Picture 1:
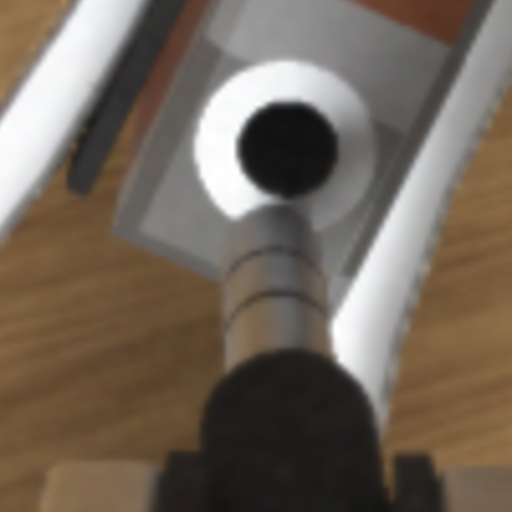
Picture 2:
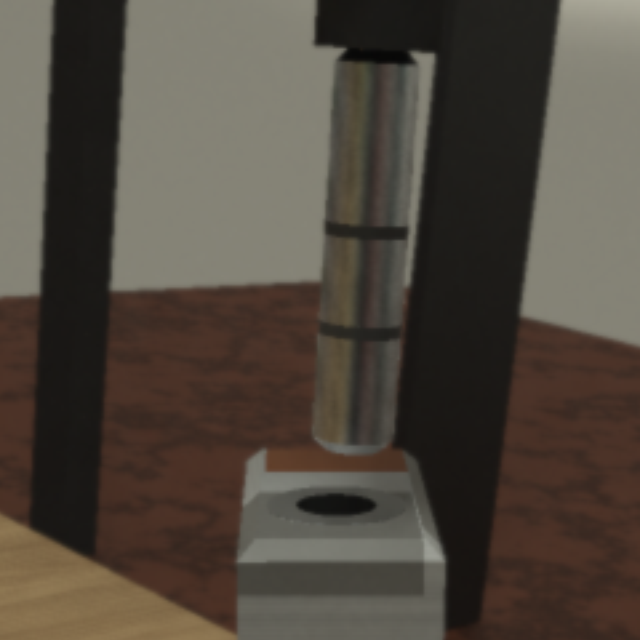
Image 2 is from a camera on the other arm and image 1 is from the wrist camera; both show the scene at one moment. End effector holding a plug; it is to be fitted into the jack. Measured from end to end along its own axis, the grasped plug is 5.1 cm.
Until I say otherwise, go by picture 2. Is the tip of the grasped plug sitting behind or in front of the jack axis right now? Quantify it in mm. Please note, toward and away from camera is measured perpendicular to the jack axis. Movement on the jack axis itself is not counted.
In front, 4.6 mm
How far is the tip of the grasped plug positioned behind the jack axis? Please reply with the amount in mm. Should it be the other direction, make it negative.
-4.6
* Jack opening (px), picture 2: (336, 505)
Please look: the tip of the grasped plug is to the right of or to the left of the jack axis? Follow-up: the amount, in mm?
Right, 1.2 mm
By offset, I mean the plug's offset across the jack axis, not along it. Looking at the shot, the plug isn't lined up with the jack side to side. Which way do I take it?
Left
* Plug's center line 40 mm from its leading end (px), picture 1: (296, 508)
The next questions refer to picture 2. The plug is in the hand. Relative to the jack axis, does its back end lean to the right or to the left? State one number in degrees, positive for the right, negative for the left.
3.1
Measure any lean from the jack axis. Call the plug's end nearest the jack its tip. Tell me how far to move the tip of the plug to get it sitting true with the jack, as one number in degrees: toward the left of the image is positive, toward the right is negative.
-3.1°
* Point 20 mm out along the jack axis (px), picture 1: (281, 247)
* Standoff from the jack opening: 6.0 mm
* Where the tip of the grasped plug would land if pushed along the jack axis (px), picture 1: (271, 218)
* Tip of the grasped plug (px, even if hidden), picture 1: (269, 248)
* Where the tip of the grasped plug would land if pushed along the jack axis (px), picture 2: (351, 521)
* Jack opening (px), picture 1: (287, 148)
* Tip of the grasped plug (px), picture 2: (352, 448)
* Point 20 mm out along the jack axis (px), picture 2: (338, 260)
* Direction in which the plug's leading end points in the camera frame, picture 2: [-0.06, 0.96, 0.26]
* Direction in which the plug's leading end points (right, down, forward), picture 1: [-0.05, -0.23, 0.97]
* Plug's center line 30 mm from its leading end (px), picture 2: (378, 49)
